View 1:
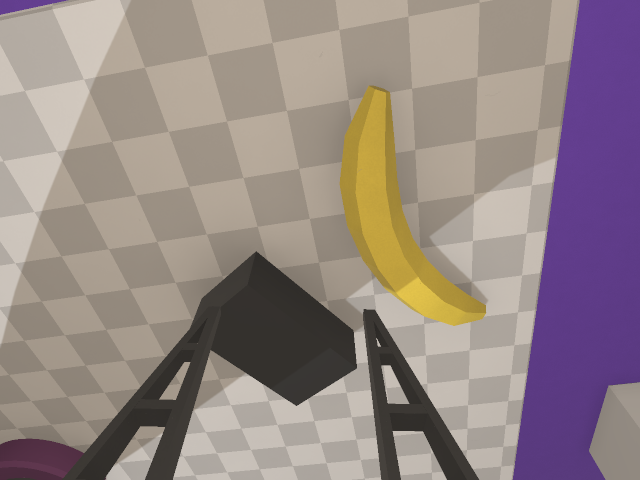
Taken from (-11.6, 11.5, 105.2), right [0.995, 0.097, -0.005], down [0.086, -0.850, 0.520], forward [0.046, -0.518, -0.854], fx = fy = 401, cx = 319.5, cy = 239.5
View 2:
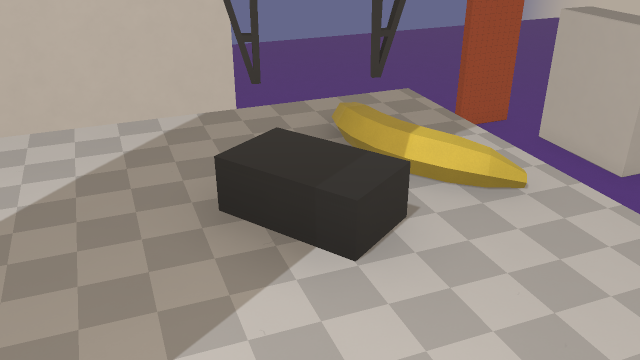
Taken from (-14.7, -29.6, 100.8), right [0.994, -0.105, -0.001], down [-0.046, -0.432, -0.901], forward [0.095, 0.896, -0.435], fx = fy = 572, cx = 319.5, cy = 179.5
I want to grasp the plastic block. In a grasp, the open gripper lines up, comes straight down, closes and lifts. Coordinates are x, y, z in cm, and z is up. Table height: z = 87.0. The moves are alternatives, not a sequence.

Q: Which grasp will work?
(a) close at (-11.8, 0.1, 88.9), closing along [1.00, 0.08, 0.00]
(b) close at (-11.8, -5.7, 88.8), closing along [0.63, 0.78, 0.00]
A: (b)

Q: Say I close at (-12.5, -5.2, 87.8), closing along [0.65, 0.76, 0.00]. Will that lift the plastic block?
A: Yes.

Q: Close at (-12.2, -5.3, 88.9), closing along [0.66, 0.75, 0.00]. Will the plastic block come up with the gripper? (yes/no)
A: yes
